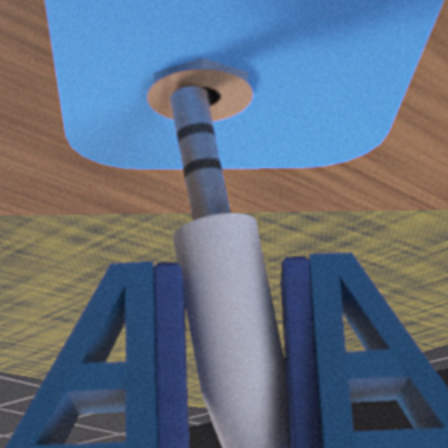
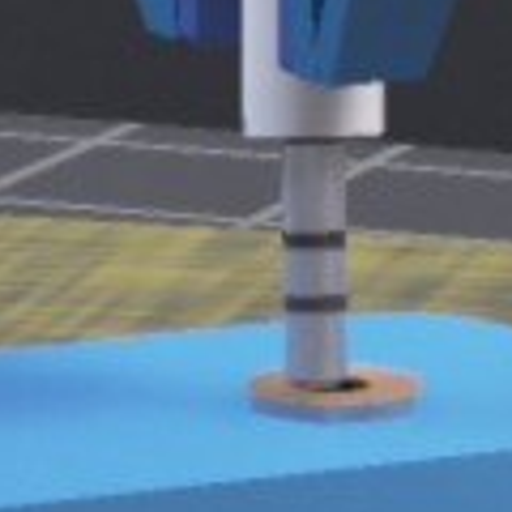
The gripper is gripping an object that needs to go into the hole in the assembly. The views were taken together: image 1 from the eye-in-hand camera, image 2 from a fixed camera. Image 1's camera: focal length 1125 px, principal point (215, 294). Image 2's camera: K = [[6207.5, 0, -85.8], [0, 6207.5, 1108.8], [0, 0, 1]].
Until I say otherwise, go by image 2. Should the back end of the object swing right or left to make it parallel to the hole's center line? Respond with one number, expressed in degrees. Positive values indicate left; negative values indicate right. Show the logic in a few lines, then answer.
Tip at (315, 387)
10 mm back along its center line: (314, 206)
If it were straight, that would be at (317, 210)
The difference has a component of 3.8 px left
At about 18.06 px/mm, that's 3.8 / 18.06 = 0.2 mm
Its back end leans asin(0.2 / 10) = 1° that way, so its tip points right
Answer: -1

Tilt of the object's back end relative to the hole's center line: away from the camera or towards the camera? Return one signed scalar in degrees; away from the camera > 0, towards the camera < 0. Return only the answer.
9

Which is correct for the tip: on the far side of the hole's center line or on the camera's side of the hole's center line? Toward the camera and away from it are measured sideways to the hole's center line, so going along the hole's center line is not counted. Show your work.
Image 2: tip at (315, 387), hole at (334, 385)
Image 1: tip at (187, 90), hole at (200, 96)
Let g be the gap along the axis, d the offset away from image 2's camera, and s the offset to the right in image 2
s ≈ -1.0 mm
In image 2 it looks -0.1 mm out along the axis: 0.97 g + 0.23 d = -0.1
In image 1 it looks -1.2 mm across the axis (right is positive): 0.88 d - 0.48 s = -1.2
Solving: g = 0.3 mm, d = -1.9 mm
Answer: camera's side
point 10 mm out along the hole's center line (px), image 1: (203, 193)
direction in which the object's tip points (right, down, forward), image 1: [-0.18, -0.94, 0.28]
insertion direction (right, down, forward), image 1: [-0.04, -0.94, 0.34]
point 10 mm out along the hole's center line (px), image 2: (336, 209)
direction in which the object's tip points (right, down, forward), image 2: [0.02, 0.98, 0.19]
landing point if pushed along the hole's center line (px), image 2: (315, 393)
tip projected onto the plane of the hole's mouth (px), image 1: (187, 87)
